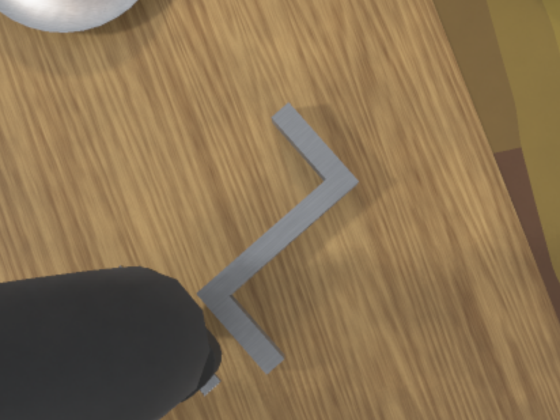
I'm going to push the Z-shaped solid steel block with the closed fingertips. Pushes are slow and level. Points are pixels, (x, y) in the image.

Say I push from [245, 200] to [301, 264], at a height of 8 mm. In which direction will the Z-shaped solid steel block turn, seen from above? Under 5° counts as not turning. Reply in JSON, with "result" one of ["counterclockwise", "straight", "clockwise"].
{"result": "straight"}
